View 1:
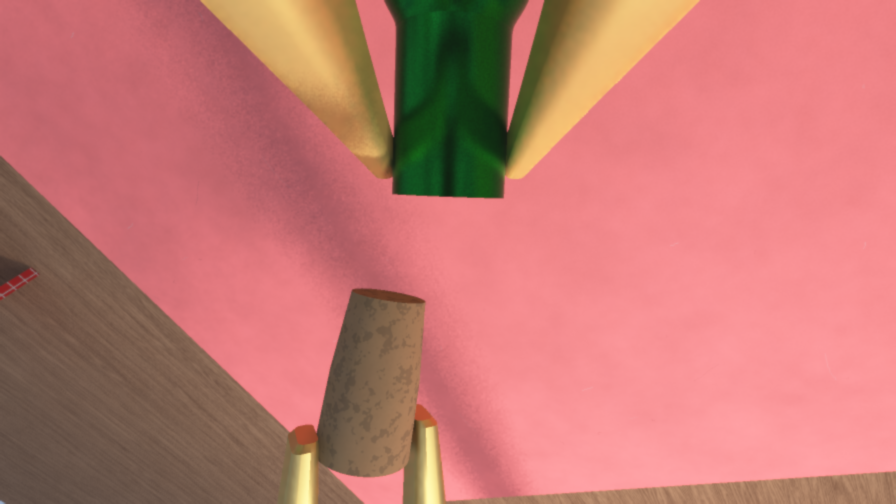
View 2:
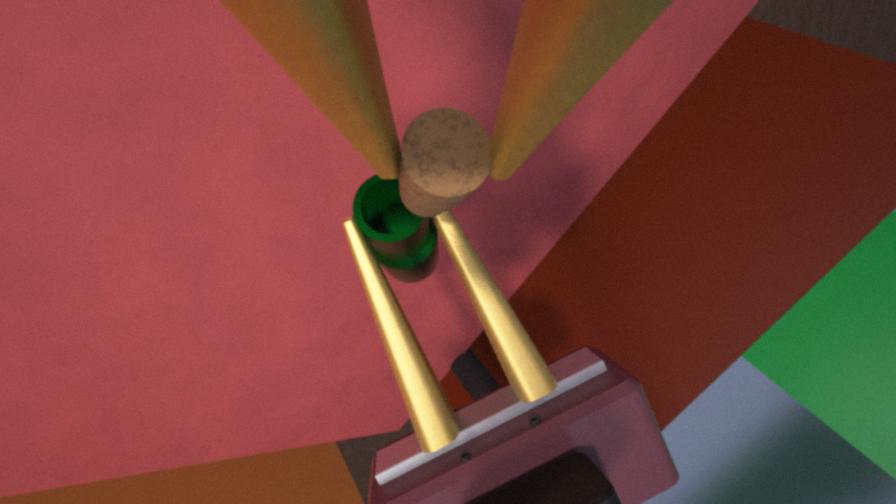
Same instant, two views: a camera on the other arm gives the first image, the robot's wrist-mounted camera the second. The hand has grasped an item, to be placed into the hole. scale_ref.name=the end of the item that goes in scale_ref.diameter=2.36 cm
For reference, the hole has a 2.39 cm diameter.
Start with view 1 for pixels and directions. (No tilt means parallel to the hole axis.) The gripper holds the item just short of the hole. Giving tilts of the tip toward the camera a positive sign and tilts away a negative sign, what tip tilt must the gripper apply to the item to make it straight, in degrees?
+6.4°

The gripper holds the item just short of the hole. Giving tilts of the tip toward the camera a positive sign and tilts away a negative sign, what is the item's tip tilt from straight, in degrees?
-6.4°

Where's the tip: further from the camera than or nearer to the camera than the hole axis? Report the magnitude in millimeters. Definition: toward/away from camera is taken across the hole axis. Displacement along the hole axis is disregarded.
8 mm nearer
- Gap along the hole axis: 26 mm
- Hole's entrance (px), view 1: (448, 196)

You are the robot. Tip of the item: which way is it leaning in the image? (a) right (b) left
a

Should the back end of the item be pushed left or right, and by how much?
Right, 8.2°
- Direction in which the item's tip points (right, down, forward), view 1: [0.17, -0.99, 0.00]
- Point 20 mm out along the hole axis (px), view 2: (382, 192)
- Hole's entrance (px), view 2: (389, 206)
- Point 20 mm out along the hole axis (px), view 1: (445, 267)
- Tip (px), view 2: (426, 190)
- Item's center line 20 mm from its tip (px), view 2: (435, 174)
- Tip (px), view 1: (389, 295)
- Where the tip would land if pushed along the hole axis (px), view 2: (429, 209)
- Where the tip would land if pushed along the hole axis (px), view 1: (391, 194)
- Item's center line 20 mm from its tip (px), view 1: (376, 370)

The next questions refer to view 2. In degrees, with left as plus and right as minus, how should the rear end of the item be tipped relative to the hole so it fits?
+8.8°

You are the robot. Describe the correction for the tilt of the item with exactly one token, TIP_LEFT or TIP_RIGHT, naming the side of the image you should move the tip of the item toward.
TIP_RIGHT
